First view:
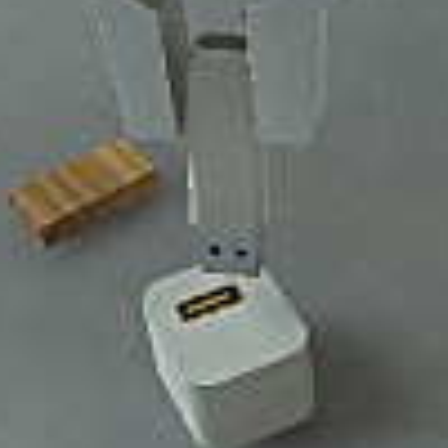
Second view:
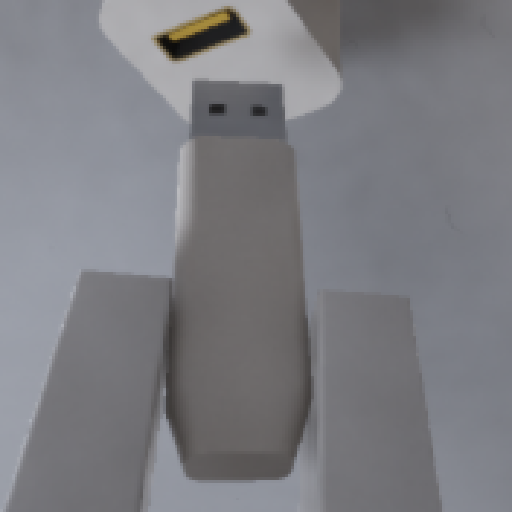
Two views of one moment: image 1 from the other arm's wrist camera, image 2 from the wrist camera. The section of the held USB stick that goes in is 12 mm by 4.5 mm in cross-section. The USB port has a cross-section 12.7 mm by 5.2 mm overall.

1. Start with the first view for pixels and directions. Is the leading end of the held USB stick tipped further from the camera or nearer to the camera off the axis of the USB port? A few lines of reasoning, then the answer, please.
Leading end at (231, 268)
30 mm back along its center line: (226, 138)
If it were straight, that would be at (212, 145)
The difference has a component of 5.2 px further from the camera
At about 3.26 px/mm, that's 5.2 / 3.26 = 1.6 mm
Its tail end leans asin(1.6 / 30) = 3° that way, so its leading end points nearer to the camera
=> nearer
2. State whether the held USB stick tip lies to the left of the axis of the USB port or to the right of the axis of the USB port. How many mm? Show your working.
Leading end at (231, 268), USB port at (209, 302)
Gap along the axis ≈ 10.1 mm
Pushed straight in, it lands at (237, 305)
Its miss has a component of 26.6 px to the right
Scale that way ≈ 4.98 px/mm
Offset = 26.6 / 4.98 = 5.3 mm
=> 5.3 mm right
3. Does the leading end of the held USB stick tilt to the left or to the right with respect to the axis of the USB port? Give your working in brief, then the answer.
Leading end at (231, 268)
30 mm back along its center line: (226, 138)
If it were straight, that would be at (212, 145)
The difference has a component of 15.6 px to the right
At about 5.56 px/mm, that's 15.6 / 5.56 = 2.8 mm
Its tail end leans asin(2.8 / 30) = 5° that way, so its leading end points to the left
=> left
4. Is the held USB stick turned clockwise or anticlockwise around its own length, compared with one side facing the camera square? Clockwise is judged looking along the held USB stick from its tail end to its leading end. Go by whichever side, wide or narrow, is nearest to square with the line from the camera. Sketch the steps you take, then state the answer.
Across its leading end, its midline runs from (201, 265) to (261, 271)
Square to the camera, that would run from (200, 269) to (262, 267)
So it's rolled about 14° clockwise
=> clockwise
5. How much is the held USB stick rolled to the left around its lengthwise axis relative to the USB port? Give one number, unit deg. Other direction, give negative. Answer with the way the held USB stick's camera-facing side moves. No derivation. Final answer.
35
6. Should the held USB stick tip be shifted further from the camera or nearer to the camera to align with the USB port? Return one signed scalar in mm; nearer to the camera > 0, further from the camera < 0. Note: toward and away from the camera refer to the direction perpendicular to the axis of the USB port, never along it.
-2.3
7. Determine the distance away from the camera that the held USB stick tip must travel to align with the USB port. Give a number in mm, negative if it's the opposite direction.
2.3
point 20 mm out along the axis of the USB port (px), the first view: (196, 227)
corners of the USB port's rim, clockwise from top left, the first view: (175, 305), (233, 283), (243, 299), (185, 321)
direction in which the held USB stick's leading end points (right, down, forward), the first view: [-0.06, 0.71, 0.70]
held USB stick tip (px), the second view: (237, 92)
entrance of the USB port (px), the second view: (201, 35)
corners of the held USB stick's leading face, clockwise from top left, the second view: (192, 78), (283, 82), (279, 106), (191, 102)
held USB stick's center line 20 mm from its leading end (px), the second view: (237, 209)
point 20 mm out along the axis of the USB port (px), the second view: (185, 144)
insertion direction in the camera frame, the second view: [0.02, -0.71, 0.70]
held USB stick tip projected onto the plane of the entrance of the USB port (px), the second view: (242, 41)
